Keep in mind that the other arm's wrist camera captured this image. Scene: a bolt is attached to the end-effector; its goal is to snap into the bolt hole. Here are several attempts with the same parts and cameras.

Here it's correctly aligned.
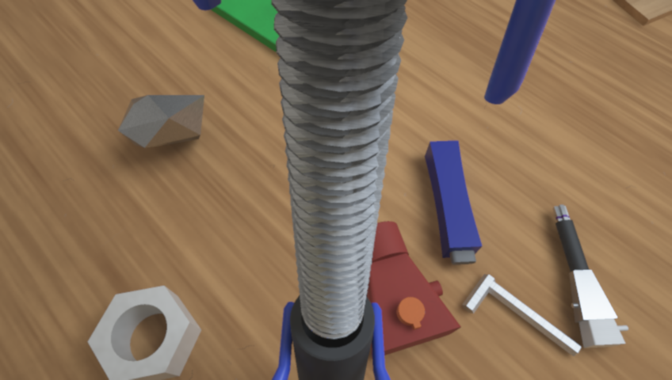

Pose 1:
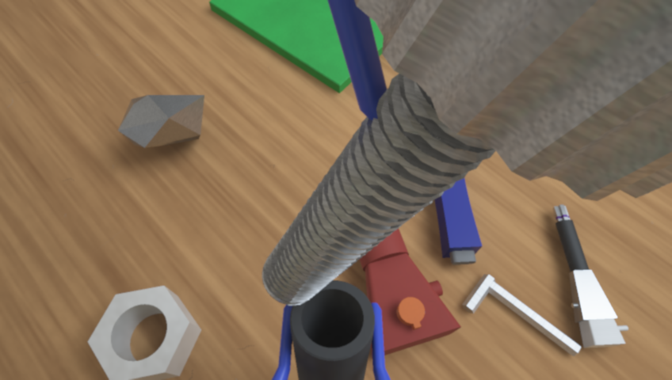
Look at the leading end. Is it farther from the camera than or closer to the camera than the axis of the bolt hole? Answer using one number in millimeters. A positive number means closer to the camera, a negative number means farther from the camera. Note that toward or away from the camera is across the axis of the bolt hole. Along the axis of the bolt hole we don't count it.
-10.6
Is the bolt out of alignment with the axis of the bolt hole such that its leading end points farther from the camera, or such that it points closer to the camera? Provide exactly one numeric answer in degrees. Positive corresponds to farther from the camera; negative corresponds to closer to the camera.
14
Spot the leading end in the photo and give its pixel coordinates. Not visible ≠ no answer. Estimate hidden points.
(289, 276)

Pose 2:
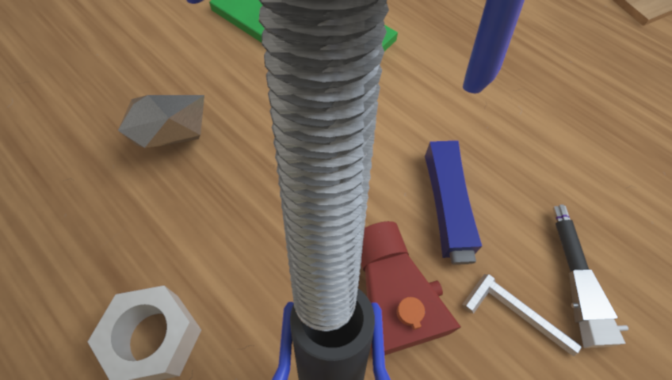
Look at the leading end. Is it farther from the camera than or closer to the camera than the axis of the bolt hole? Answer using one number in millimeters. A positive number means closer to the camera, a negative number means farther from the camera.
-1.9
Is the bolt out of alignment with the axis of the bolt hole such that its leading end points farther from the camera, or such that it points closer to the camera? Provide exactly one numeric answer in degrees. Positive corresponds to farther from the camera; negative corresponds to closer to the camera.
0
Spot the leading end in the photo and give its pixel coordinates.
(324, 302)

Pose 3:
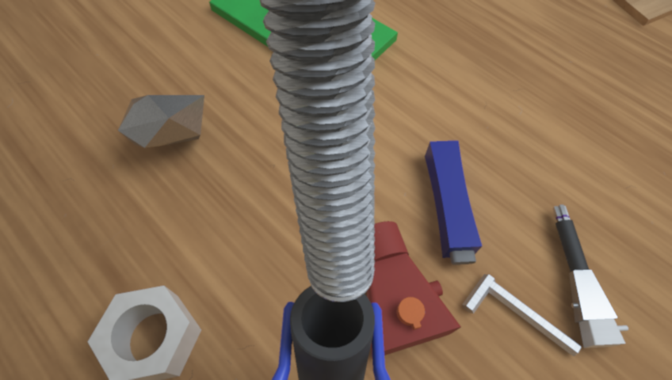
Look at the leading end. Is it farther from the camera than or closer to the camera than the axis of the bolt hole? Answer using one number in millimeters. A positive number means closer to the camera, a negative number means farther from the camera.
-3.5
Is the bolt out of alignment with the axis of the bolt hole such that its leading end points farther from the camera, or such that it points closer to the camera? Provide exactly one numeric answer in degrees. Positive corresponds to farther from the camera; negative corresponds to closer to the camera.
-5
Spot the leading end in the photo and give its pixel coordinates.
(341, 274)

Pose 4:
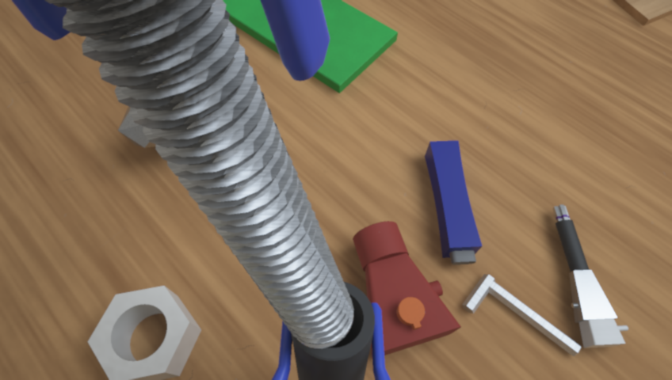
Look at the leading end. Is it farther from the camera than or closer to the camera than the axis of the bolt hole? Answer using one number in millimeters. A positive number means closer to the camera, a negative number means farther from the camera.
3.9
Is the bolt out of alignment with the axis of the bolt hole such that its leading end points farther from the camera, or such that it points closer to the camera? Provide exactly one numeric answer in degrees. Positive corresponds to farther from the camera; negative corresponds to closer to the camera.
0
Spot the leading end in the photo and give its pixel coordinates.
(322, 316)

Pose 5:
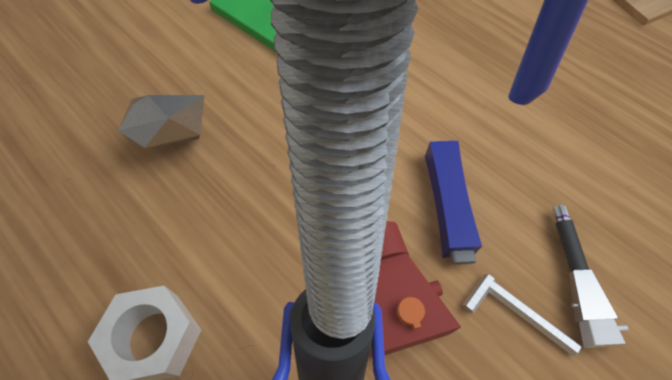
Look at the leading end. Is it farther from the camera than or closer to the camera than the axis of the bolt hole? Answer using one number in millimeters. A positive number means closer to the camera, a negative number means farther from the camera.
0.8
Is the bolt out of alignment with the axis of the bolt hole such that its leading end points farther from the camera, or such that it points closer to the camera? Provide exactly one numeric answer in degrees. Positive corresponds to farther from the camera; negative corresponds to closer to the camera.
2
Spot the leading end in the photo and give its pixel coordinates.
(340, 307)

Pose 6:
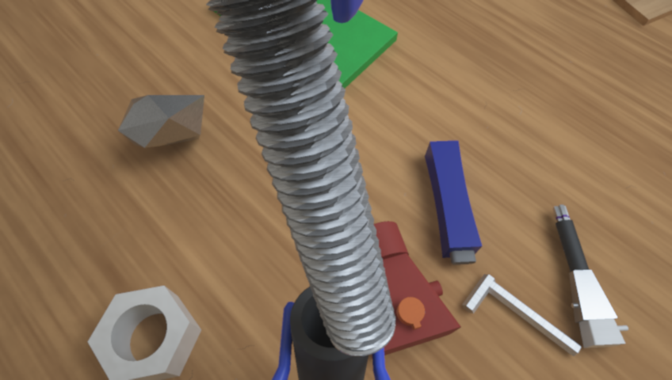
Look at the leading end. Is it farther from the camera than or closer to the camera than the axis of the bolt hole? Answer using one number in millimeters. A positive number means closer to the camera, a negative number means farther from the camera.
6.8
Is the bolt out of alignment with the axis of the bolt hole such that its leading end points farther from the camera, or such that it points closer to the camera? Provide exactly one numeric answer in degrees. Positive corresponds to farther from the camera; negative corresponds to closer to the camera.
-12
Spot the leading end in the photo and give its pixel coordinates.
(362, 327)

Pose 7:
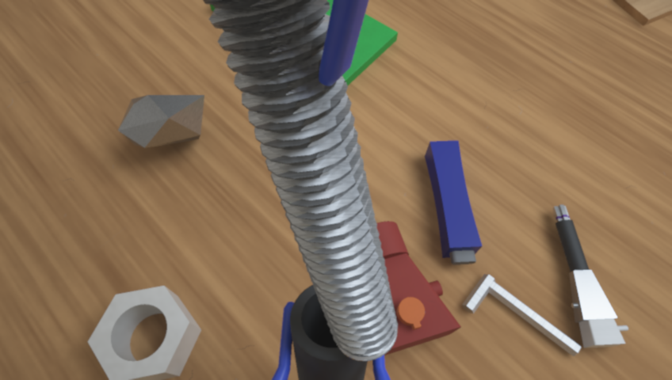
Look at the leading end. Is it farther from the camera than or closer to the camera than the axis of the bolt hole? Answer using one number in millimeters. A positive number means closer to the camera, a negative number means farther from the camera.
4.5
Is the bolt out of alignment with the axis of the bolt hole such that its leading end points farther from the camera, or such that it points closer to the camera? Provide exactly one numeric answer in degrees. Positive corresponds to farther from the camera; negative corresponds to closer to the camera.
-7
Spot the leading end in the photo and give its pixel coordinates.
(366, 332)
